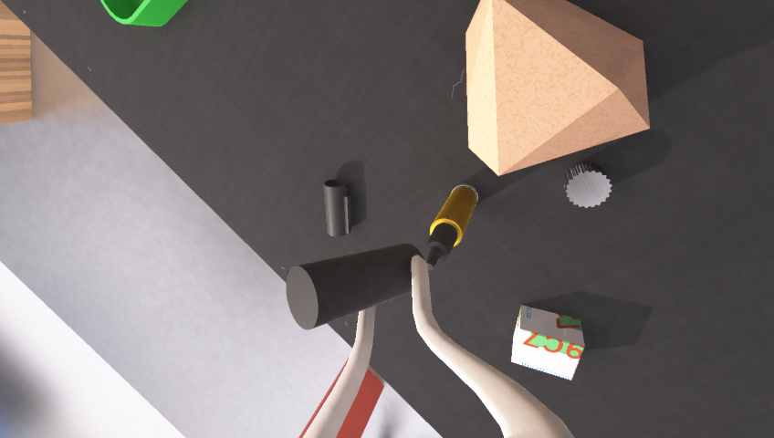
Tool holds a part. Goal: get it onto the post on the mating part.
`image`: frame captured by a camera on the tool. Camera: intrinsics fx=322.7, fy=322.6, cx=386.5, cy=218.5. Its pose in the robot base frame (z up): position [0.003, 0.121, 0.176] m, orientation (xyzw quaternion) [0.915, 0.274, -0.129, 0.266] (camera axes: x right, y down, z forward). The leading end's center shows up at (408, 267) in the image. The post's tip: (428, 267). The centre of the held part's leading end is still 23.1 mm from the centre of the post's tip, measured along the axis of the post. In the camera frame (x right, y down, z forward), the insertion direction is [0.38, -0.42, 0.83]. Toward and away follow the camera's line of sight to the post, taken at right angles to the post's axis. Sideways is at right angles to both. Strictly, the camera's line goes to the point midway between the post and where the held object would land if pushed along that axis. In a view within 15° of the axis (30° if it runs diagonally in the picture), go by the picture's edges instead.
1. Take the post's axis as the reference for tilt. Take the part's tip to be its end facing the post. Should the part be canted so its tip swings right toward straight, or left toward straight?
Left
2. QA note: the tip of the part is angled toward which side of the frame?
Right
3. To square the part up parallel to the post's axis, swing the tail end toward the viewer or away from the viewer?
away
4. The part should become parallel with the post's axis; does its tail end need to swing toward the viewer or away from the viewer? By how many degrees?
4° away
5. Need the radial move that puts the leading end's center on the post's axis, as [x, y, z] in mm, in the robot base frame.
[7.5, -13.0, 0.0]
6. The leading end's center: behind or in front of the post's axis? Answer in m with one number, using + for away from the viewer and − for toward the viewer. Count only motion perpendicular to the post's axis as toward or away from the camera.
-0.014
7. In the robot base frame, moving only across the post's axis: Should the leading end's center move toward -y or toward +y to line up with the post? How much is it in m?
0.013 m -y
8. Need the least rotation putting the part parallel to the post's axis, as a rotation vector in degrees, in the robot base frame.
[0, 29, 0]
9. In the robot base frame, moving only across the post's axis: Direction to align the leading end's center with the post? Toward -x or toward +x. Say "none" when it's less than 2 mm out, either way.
+x
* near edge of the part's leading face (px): (418, 249)
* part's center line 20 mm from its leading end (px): (356, 281)
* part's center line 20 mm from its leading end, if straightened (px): (382, 309)
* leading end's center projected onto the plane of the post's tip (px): (429, 232)
